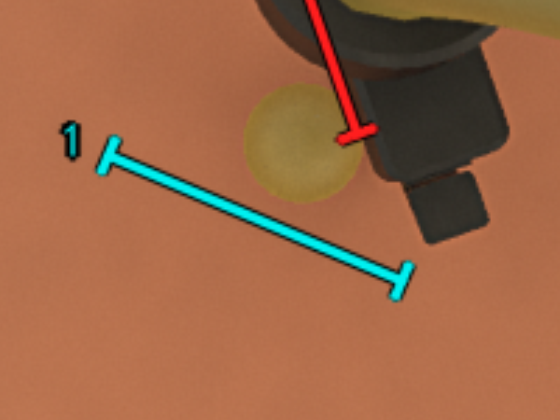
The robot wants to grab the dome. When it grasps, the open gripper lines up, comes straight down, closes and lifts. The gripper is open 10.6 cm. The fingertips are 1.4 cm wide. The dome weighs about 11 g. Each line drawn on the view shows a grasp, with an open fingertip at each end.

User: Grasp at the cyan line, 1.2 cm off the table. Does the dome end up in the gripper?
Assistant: No.
